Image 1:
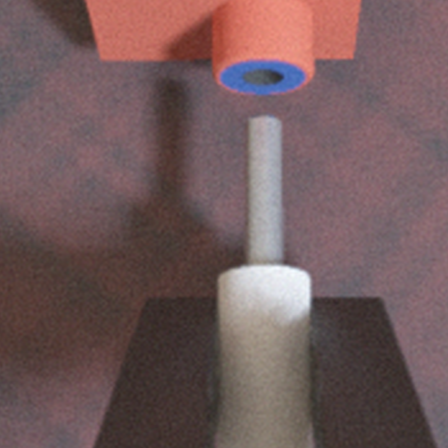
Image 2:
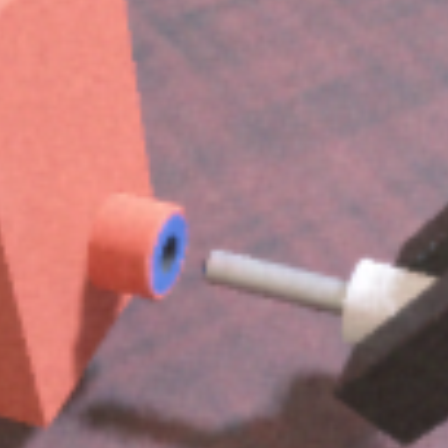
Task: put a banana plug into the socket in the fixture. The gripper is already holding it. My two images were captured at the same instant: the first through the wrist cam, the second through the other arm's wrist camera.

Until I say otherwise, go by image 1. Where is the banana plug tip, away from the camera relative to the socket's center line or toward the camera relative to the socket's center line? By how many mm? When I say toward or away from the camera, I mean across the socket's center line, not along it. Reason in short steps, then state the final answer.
Image 1: tip at (263, 118), socket at (262, 77)
Image 2: tip at (207, 265), socket at (168, 254)
Let g be the gap along the axis, d the offset away from image 1's camera, and s the offset to the right in image 1
s ≈ 0.0 mm
In image 1 it looks 4.5 mm out along the axis: 0.92 g + 0.39 d = 4.5
In image 2 it looks 0.2 mm across the axis (down is positive): 0.68 d - 0.73 s = 0.2
Solving: g = 4.8 mm, d = 0.3 mm
Answer: Away, 0.3 mm
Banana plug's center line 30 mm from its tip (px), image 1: (264, 394)
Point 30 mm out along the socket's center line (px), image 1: (264, 346)
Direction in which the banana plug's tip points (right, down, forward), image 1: [-0.01, -0.90, 0.43]
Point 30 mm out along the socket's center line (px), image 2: (417, 314)
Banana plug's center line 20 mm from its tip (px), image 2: (372, 306)
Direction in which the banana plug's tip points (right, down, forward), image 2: [-0.94, -0.23, 0.24]
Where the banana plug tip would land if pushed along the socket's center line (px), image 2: (169, 256)
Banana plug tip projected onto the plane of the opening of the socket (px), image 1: (262, 78)
